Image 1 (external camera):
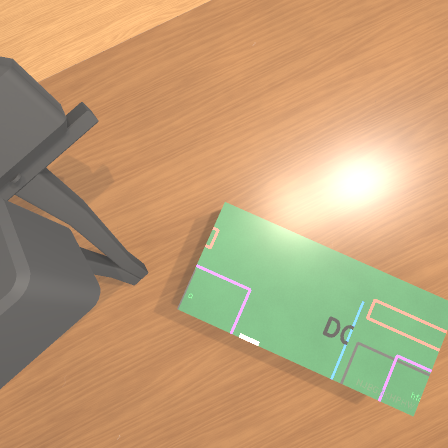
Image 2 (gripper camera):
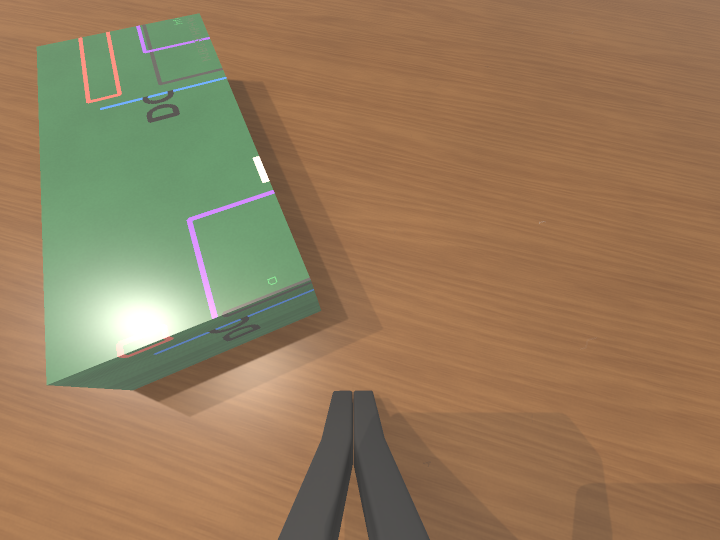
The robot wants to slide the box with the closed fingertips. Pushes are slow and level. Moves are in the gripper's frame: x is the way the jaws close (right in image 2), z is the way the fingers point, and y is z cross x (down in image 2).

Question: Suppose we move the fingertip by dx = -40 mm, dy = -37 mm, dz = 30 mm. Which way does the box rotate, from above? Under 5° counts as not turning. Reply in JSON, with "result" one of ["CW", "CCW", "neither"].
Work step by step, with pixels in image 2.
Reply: The push goes from (353, 404) to (256, 279).
In image 2, it goes mostly up.
The center of mass is at (171, 171). Projected to the push's height, it's at (185, 189).
The push's line passes through the center of mass.
Pushing up, through the center of mass, slides it with almost no turn.
Answer: {"result": "neither"}

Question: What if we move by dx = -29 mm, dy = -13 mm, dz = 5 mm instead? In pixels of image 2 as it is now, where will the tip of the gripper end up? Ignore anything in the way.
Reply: (271, 362)

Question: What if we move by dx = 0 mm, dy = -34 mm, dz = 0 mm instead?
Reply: (352, 313)

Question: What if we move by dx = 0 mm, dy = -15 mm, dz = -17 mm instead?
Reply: (353, 400)
